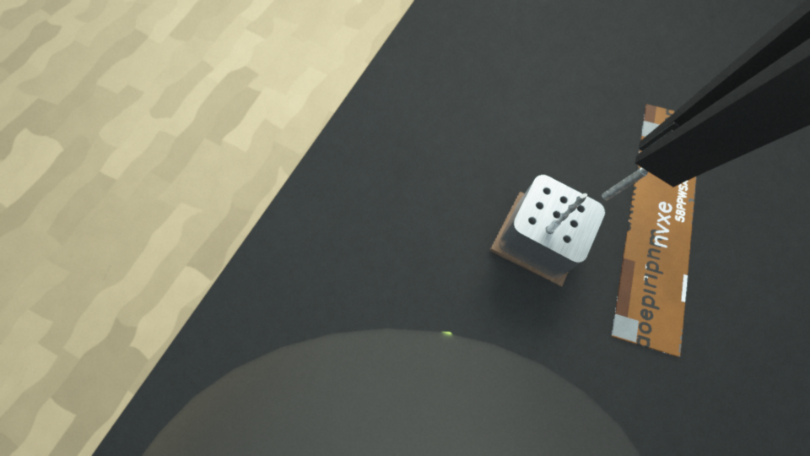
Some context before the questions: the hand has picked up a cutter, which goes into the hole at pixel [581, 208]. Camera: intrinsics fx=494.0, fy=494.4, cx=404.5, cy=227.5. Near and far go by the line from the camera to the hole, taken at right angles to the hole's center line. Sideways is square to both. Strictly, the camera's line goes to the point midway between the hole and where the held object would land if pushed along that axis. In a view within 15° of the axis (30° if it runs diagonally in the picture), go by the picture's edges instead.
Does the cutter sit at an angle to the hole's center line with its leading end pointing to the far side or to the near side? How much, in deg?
near side, 11 degrees
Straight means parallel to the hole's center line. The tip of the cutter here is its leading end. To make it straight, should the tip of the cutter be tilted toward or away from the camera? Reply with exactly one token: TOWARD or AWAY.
AWAY
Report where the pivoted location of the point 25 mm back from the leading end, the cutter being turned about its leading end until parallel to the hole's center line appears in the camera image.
[627, 175]
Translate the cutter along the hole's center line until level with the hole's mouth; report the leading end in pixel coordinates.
[576, 223]
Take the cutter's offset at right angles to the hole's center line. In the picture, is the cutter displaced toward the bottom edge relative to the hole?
Yes
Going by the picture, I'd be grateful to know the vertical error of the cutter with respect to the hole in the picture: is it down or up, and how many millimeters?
Down, 4.5 mm
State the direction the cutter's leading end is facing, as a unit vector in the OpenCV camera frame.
[-0.31, 0.38, 0.87]
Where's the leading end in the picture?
[604, 197]
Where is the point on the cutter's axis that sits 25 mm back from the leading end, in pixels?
[638, 175]
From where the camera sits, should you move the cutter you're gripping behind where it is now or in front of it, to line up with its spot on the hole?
Behind
